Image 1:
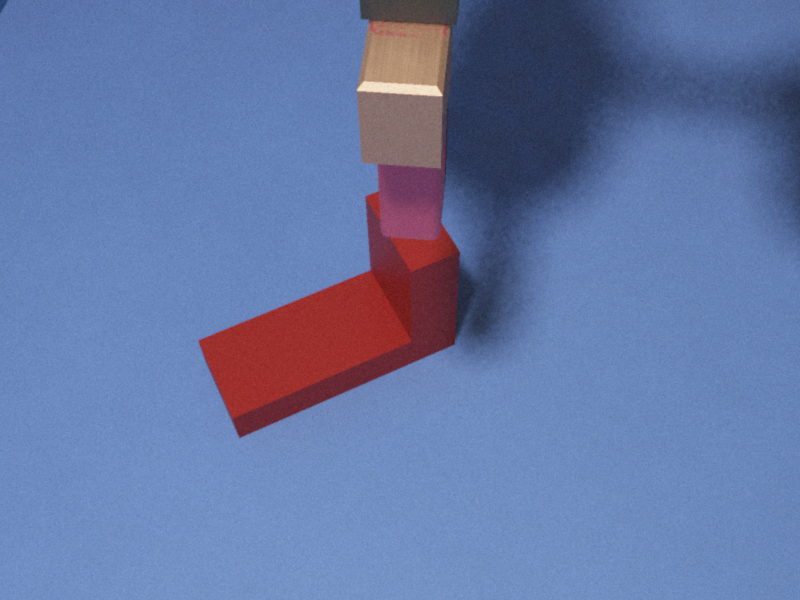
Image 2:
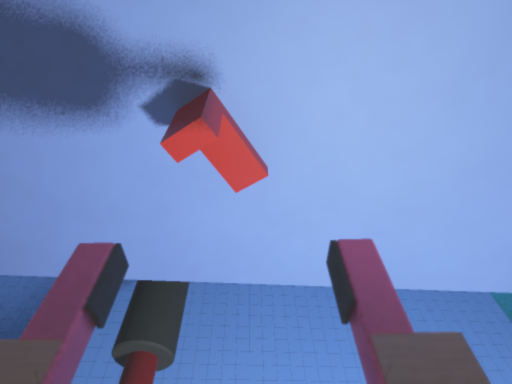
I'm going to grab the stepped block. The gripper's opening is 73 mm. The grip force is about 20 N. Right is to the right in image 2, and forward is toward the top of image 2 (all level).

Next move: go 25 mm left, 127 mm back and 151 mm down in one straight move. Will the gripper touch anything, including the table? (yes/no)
no
